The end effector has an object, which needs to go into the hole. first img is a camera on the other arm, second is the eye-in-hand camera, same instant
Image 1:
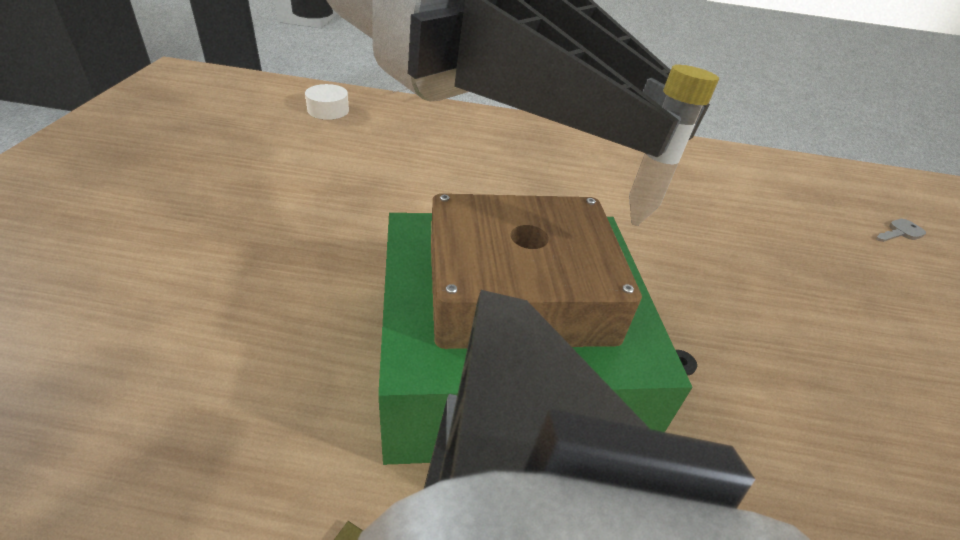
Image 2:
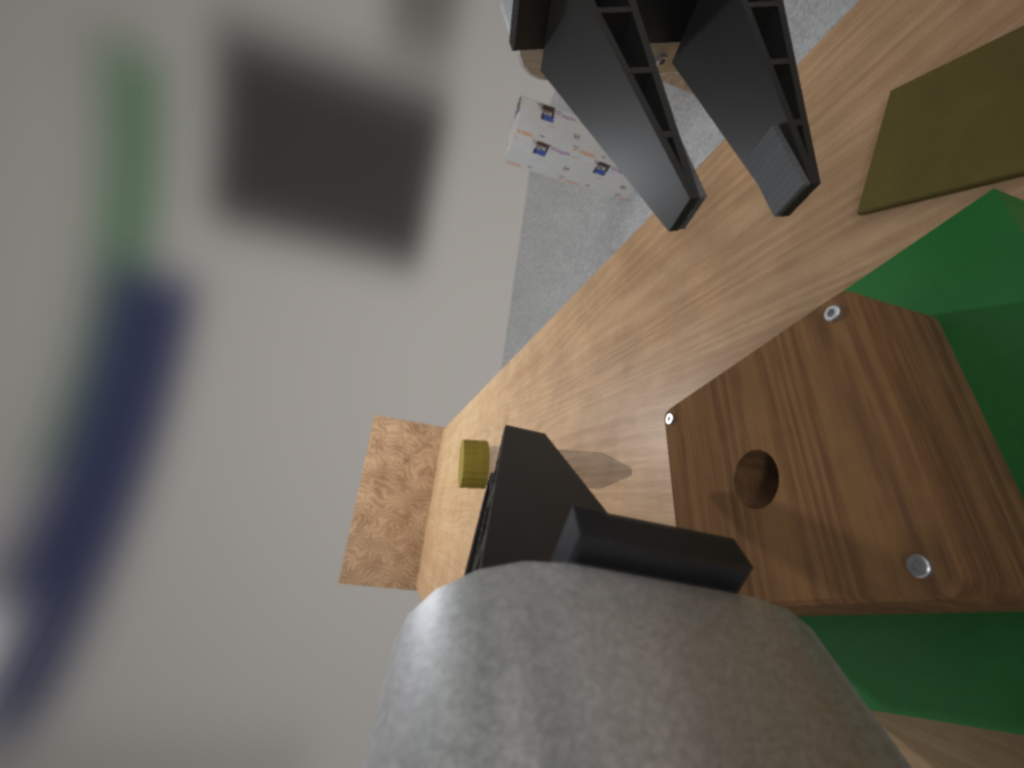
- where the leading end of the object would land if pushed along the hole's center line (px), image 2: [669, 478]
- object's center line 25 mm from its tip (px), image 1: [657, 167]
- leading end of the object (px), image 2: [630, 471]
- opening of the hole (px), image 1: [529, 236]
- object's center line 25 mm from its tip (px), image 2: [562, 468]
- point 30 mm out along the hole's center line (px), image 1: [541, 176]

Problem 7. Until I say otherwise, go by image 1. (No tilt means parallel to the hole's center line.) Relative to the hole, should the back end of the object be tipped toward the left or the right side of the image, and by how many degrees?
Toward the left side, 2 degrees

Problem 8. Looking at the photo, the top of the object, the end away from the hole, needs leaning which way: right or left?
left

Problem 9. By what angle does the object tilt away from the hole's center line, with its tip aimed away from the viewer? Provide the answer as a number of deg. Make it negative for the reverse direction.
-6

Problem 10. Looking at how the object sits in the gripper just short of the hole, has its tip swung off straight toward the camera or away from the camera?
Its tip has swung 6° toward the camera.
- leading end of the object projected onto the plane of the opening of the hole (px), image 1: [624, 254]
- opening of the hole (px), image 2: [755, 479]
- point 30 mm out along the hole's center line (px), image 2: [660, 462]

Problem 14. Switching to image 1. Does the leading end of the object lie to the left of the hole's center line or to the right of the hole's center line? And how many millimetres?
right, 40.1 mm

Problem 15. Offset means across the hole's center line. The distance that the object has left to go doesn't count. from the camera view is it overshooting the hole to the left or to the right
to the right
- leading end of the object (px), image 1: [635, 223]
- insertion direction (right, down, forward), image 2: [0.95, 0.19, 0.23]

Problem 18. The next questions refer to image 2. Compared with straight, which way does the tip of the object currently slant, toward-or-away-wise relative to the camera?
Toward the camera

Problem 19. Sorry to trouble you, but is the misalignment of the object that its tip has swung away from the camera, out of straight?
No
